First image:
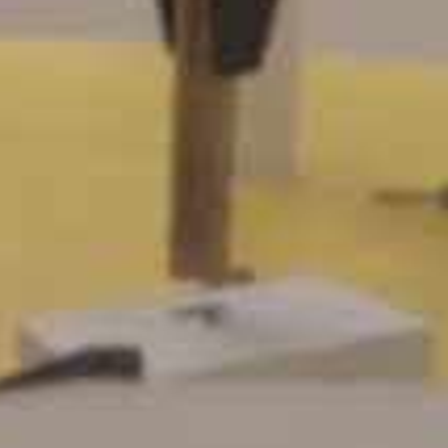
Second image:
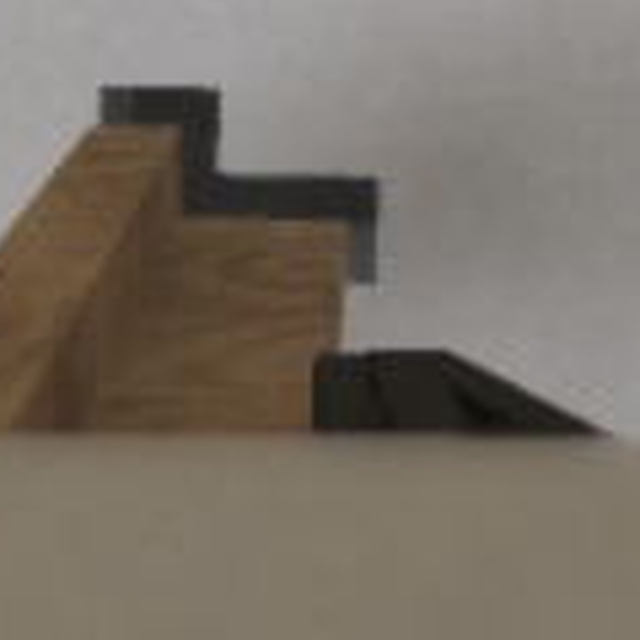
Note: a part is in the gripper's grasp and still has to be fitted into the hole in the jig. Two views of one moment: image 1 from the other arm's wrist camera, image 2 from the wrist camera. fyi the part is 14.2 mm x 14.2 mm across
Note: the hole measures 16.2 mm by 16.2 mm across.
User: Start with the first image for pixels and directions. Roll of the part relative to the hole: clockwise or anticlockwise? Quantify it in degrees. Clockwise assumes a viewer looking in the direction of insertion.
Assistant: 0°
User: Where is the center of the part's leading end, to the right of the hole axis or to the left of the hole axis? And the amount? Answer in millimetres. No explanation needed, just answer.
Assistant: 0.4 mm left
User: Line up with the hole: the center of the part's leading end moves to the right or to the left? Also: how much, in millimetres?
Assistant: 0.4 mm right
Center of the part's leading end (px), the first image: (207, 282)
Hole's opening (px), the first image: (208, 315)
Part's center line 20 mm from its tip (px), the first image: (209, 202)
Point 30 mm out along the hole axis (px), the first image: (210, 195)
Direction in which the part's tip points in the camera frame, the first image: [-0.09, 0.93, 0.35]
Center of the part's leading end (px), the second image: (218, 254)
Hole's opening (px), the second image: (237, 227)
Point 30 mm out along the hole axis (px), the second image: (199, 326)
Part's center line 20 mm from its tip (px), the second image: (194, 321)
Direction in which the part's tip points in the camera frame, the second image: [0.08, -0.22, 0.97]
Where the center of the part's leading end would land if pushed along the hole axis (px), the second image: (228, 230)
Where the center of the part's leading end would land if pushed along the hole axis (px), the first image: (206, 315)
